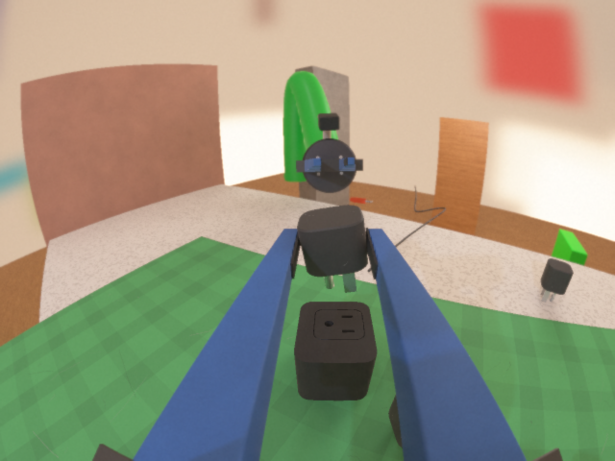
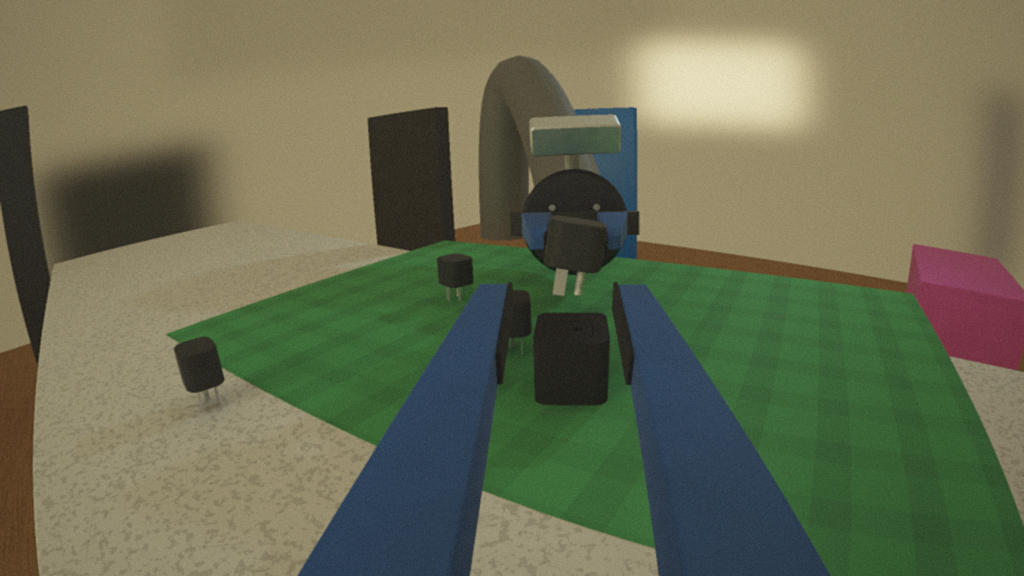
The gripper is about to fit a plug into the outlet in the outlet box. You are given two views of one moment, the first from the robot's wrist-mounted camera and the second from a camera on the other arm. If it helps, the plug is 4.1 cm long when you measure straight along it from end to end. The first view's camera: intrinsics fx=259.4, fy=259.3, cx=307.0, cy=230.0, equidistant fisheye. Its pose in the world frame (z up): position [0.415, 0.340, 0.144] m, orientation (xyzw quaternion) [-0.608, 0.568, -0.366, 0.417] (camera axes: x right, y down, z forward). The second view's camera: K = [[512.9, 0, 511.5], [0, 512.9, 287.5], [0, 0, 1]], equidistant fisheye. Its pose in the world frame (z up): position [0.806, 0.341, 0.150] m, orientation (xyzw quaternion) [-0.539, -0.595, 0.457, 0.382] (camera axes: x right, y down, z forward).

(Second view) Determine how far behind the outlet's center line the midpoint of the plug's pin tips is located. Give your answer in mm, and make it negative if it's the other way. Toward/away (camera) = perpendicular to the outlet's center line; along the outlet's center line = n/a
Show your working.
The second view: tip at [567, 293], outlet at [568, 329]
The first view: tip at [340, 285], outlet at [338, 323]
Let g be the gap along the axis, d the offset away from the second view's camera, and s the offset to the right in the second view
s ≈ -0.2 mm
In the second view it looks 19.9 mm out along the axis: 0.93 g + 0.37 d = 19.9
In the first view it looks 20.8 mm out along the axis: 0.73 g - 0.68 d - 0.05 s = 20.8
Solving: g = 23.5 mm, d = -5.3 mm
=> -5.3

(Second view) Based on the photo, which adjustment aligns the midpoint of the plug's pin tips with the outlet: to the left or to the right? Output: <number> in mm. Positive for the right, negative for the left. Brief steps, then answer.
Tip at [567, 293], outlet at [568, 329]
Gap along the axis ≈ 23.5 mm
Pushed straight in, it lands at [567, 332]
Its miss has a component of 0.4 px to the left
Scale that way ≈ 1.73 px/mm
Offset = 0.4 / 1.73 = 0.2 mm
=> 0.2

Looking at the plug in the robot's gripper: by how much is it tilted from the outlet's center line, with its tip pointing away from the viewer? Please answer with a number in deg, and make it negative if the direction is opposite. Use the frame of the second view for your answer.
-2
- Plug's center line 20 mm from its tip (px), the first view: [335, 254]
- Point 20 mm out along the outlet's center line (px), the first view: [340, 296]
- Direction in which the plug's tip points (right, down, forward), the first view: [0.19, 0.90, 0.40]
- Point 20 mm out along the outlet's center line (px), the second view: [568, 296]
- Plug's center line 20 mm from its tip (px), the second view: [573, 258]
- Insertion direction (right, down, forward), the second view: [0.04, 0.96, 0.29]
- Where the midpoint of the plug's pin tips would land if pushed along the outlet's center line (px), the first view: [339, 317]
